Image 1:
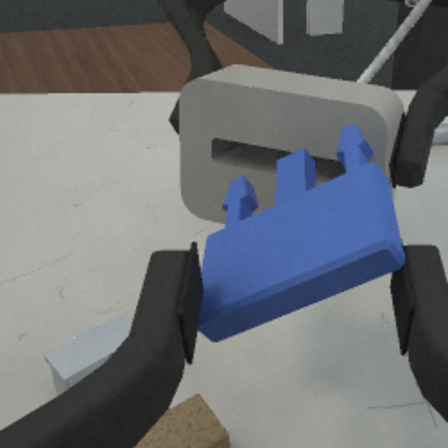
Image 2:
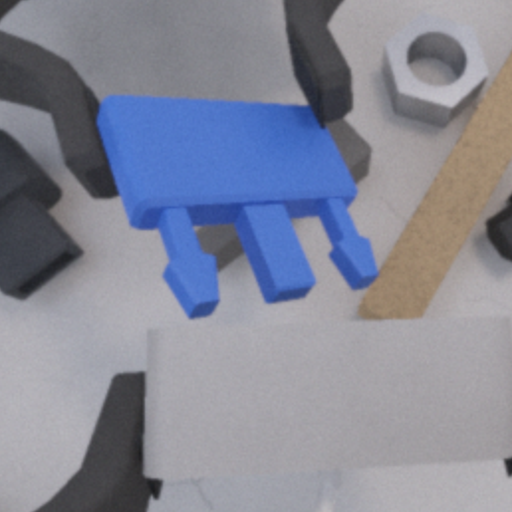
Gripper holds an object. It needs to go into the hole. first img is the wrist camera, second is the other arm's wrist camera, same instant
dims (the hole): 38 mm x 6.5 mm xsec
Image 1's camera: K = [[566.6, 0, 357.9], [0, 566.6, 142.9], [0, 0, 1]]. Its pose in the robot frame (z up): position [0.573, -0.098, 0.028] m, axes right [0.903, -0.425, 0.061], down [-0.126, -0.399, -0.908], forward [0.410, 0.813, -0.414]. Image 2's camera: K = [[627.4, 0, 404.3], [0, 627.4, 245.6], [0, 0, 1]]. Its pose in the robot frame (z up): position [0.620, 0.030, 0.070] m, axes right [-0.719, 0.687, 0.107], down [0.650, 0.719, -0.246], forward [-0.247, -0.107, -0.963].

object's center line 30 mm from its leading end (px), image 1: (295, 258)
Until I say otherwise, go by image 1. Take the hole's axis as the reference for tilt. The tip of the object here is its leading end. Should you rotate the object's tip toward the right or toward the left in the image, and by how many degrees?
Toward the right, 19.5°
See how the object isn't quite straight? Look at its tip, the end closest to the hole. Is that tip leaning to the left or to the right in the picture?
Left
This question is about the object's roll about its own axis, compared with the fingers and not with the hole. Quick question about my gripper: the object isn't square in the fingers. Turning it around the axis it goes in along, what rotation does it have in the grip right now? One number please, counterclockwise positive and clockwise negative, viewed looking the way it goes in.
30.5°
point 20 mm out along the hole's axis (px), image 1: (245, 194)
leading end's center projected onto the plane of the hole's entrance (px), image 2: (292, 326)
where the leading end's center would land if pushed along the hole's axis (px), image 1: (304, 153)
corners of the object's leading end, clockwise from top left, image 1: (230, 181), (354, 122), (364, 138), (242, 194)
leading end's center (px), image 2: (292, 295)
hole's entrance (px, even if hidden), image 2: (327, 326)
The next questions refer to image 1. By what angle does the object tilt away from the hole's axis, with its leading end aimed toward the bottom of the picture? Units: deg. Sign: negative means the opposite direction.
-18.2
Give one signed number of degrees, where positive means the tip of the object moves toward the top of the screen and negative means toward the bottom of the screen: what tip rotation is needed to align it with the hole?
-18.2
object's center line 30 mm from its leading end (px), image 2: (232, 150)
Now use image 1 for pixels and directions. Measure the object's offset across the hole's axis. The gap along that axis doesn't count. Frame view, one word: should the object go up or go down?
down
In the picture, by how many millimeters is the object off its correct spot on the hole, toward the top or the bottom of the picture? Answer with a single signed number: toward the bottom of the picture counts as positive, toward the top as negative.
-3.1 mm
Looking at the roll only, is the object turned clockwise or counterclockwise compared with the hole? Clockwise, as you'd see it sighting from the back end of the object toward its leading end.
counterclockwise
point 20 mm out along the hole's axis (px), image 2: (325, 208)
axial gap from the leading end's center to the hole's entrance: 5.0 mm
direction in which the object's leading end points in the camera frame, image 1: [-0.09, -0.59, 0.80]
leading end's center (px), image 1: (296, 160)
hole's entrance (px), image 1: (282, 162)
